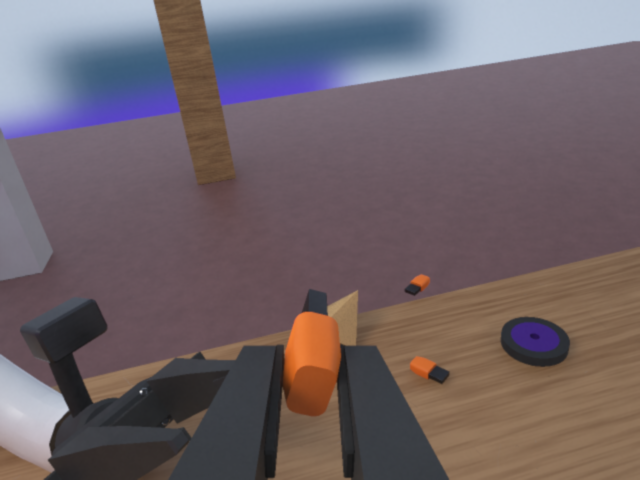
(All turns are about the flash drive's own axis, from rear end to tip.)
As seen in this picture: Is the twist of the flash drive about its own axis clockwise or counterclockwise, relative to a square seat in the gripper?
Clockwise

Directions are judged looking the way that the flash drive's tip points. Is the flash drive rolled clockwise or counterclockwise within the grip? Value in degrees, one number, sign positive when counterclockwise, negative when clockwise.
-15.1
